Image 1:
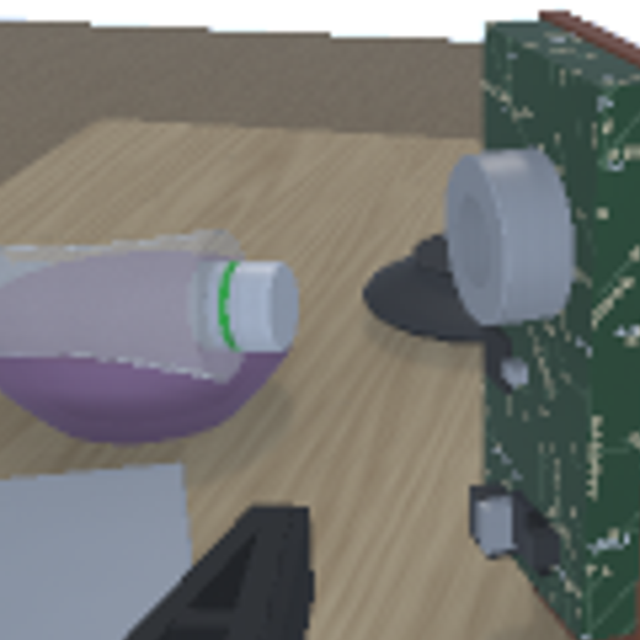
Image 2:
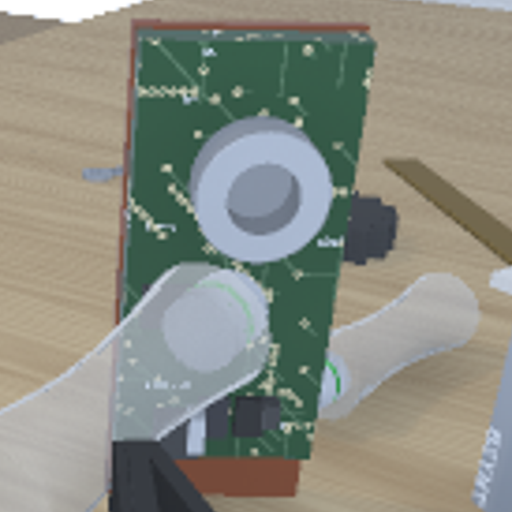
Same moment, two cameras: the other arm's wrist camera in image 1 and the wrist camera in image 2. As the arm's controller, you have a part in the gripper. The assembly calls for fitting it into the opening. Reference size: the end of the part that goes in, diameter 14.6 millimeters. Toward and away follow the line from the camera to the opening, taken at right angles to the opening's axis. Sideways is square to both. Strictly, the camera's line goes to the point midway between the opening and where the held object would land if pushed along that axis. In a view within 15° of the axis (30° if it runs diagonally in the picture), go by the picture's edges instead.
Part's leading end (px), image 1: (284, 307)
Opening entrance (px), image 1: (473, 242)
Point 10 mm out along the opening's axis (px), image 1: (415, 250)
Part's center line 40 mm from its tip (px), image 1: (59, 301)
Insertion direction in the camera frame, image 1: [0.93, -0.18, 0.32]
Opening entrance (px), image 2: (263, 199)
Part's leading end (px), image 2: (233, 305)
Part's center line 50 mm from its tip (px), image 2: (88, 426)
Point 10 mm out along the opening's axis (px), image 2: (272, 216)
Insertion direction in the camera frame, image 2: [0.02, -0.51, 0.86]
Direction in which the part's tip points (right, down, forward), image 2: [0.58, -0.46, 0.67]
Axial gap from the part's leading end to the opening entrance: 29.5 mm
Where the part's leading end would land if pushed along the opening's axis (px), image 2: (213, 246)
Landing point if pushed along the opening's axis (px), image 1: (454, 282)
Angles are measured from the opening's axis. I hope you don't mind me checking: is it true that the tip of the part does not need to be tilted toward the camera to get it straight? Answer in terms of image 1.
Yes
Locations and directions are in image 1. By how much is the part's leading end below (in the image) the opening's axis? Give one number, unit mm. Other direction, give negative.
6.1
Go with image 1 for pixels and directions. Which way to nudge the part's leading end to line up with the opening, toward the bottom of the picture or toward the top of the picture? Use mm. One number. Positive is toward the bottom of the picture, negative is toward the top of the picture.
-6.1
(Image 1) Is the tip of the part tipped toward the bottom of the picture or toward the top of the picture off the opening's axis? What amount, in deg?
Down, 9°
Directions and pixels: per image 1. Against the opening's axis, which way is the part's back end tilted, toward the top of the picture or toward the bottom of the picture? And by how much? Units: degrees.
Up, 9°
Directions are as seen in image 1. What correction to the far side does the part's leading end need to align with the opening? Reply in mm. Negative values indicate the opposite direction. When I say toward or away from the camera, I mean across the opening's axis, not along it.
-12.3
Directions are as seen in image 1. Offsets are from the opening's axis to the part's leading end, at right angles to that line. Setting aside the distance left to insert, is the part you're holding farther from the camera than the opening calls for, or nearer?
Farther
